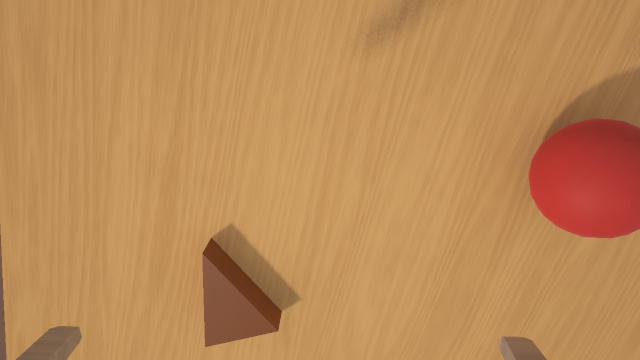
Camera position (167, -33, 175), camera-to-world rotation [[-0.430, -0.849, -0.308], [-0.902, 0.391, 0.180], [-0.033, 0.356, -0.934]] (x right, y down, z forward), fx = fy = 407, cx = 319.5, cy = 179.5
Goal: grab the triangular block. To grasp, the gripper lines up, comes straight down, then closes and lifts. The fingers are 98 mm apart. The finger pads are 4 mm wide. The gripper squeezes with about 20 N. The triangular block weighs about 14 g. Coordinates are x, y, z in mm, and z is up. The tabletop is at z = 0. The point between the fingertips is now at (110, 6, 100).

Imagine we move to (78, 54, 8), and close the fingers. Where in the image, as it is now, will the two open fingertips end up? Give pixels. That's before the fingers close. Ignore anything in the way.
(151, 278) and (350, 282)

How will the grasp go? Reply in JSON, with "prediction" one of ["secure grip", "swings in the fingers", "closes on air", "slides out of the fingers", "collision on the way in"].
{"prediction": "secure grip"}
